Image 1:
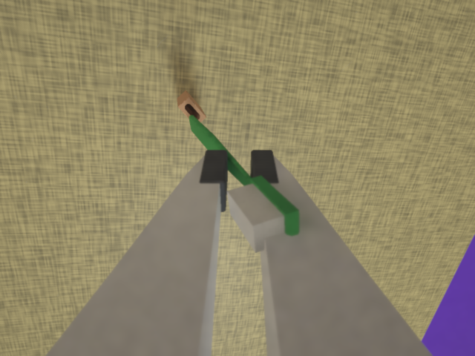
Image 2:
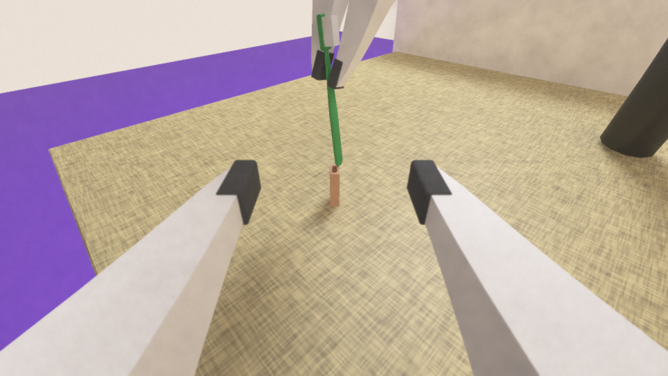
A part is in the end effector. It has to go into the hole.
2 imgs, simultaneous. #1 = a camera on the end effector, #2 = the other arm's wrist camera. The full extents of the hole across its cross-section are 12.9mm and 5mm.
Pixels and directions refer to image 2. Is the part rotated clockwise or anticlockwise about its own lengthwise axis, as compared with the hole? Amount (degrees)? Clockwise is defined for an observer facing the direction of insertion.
clockwise, 32 deg
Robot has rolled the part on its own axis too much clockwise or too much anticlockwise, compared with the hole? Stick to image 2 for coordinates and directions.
clockwise
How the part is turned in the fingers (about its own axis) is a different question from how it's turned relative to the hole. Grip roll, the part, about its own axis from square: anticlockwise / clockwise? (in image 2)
anticlockwise
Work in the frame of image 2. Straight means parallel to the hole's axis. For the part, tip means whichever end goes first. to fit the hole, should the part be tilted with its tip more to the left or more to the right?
left
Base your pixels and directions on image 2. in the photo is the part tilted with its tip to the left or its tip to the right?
right
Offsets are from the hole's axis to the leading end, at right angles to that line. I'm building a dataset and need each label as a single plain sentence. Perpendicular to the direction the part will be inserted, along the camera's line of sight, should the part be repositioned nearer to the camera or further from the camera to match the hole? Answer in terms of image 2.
It should be repositioned nearer to the camera.
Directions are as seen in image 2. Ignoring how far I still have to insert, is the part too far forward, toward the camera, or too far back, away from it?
It's too far back.
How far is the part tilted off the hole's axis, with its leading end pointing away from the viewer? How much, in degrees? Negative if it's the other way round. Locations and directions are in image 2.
-6
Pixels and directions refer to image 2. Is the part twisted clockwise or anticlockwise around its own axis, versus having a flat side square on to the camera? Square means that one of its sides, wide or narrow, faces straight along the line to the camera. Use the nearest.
clockwise
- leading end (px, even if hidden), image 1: (191, 122)
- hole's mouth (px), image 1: (192, 112)
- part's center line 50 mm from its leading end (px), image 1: (211, 143)
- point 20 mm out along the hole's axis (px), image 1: (194, 118)
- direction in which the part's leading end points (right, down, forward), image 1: [-0.35, -0.38, 0.85]
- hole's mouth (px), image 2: (334, 169)
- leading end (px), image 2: (339, 165)
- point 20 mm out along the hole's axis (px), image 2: (334, 152)
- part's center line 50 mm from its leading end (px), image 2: (333, 117)
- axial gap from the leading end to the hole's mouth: 2 mm
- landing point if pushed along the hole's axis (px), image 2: (339, 166)
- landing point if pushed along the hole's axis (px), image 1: (191, 121)
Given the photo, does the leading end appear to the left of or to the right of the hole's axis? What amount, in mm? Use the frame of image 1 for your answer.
left, 1 mm
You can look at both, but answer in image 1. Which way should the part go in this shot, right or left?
It should go right.
